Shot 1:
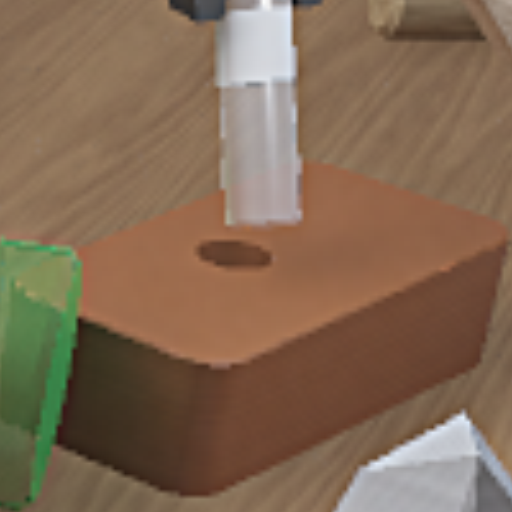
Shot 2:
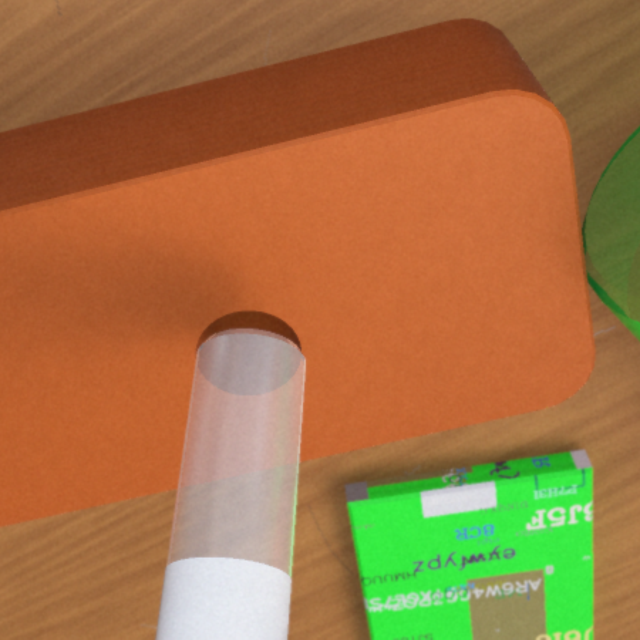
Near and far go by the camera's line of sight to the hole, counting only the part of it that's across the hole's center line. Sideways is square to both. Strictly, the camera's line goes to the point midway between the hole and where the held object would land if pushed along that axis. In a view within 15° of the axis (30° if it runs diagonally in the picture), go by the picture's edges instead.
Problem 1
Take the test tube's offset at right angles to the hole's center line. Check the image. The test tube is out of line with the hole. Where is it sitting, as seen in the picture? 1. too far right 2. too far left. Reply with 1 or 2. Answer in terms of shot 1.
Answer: 1
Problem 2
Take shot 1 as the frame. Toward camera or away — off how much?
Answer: 5 mm toward the camera.
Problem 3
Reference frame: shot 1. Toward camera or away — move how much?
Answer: 5 mm away from the camera.
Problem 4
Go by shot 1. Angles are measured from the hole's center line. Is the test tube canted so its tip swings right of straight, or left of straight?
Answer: Right
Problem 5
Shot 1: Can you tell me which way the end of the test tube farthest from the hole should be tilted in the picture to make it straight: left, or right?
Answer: Right
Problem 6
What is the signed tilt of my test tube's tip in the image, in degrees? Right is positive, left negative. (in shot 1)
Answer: 13°
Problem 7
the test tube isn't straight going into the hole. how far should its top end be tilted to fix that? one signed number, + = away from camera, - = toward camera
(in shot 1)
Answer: -23°
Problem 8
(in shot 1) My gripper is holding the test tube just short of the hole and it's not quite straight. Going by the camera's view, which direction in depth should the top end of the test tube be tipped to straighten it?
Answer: Toward the camera
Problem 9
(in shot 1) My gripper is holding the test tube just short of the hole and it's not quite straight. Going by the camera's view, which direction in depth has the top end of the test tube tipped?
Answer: Away from the camera
